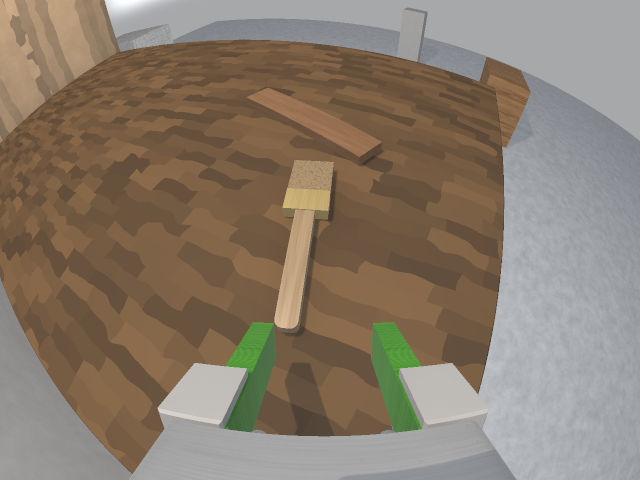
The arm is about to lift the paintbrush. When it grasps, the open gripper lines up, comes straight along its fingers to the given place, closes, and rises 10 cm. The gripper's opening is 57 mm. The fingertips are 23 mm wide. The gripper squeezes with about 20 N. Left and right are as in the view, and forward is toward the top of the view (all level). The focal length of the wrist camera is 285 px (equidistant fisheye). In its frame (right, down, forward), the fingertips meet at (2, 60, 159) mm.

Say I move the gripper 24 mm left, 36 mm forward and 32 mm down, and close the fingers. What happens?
It's held firmly, and lifts cleanly.

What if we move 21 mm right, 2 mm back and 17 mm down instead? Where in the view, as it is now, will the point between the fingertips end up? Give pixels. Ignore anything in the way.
(357, 350)

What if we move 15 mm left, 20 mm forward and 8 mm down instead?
(299, 315)

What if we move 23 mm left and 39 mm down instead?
(291, 354)

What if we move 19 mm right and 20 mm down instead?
(352, 348)

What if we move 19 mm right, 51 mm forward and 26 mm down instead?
(349, 283)

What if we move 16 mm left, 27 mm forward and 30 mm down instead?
(300, 316)
